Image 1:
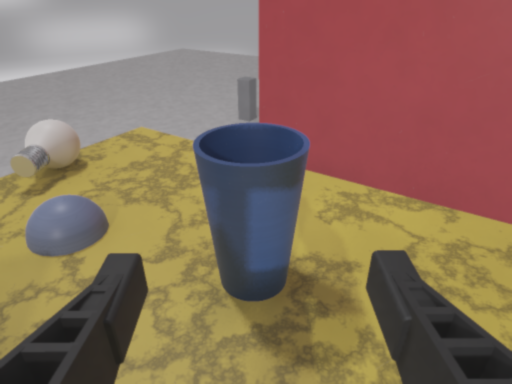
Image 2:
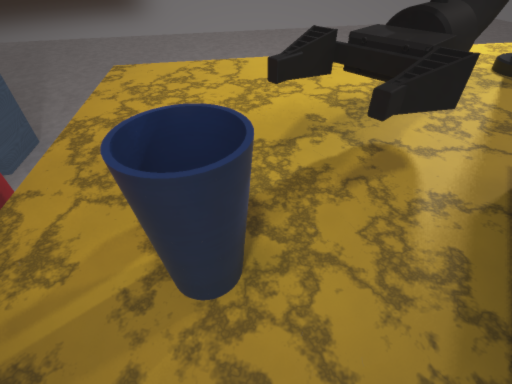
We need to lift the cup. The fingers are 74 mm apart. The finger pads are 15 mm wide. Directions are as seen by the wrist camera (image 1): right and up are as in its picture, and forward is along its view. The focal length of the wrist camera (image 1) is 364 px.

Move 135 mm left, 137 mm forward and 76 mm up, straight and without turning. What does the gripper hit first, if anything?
The cup

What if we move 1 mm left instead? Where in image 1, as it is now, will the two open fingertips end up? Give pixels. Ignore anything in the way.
(142, 272) and (365, 270)
